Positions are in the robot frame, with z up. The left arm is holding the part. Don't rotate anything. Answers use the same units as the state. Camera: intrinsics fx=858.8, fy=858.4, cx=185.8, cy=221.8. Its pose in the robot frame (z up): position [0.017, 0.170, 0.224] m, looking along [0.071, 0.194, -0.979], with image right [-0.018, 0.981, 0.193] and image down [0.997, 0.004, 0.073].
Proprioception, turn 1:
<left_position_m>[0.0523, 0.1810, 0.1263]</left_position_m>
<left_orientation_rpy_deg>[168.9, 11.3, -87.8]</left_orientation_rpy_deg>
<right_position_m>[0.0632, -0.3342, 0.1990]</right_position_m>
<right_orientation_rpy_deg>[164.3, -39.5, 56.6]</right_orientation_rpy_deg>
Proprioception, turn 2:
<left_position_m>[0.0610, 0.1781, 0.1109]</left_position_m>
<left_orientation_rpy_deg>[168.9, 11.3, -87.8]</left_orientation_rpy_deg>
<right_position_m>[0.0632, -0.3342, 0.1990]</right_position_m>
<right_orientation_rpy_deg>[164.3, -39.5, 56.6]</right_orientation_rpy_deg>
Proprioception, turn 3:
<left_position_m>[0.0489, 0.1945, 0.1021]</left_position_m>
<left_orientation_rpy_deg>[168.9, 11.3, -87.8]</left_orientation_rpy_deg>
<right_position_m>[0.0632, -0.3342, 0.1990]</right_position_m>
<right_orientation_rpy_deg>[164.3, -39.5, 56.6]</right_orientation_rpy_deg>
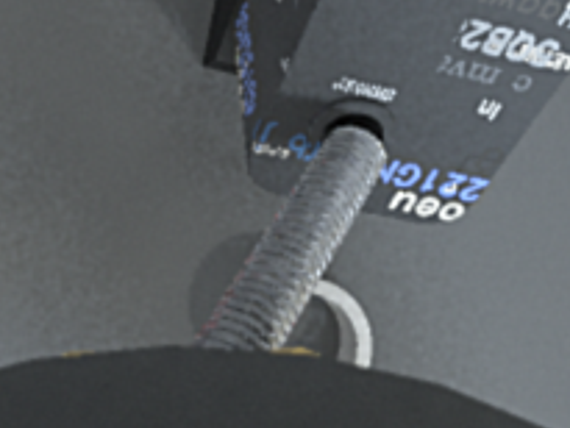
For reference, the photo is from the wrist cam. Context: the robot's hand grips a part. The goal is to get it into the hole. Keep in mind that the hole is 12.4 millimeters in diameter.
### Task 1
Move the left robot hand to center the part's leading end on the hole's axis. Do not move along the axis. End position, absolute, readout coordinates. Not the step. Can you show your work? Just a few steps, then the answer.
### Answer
Now at [0.0489, 0.1945, 0.1021]
Move by [0.0008, 0.0002, -0.0006]
x: 0.0489 + 0.0008 = 0.0497
y: 0.1945 + 0.0002 = 0.1947
z: 0.1021 - 0.0006 = 0.1015
Answer: [0.0497, 0.1947, 0.1015]
